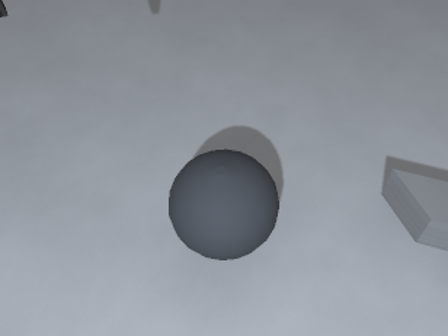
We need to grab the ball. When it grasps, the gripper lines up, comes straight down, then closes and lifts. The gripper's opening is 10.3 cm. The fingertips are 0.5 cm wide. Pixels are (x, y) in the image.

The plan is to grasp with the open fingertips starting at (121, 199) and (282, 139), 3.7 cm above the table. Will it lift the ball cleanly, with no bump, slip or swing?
No.
